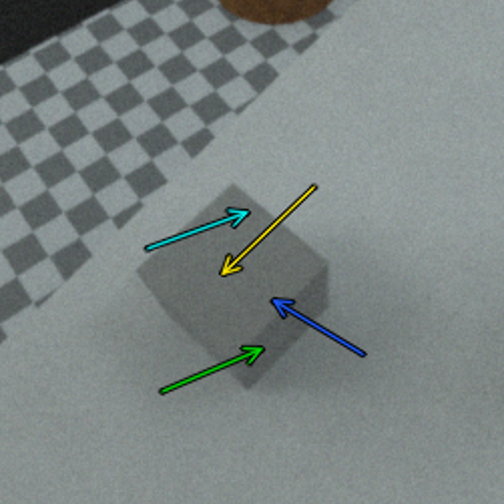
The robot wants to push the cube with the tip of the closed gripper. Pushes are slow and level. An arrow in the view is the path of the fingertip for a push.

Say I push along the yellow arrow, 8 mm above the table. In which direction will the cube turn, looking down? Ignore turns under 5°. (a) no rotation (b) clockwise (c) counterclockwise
c
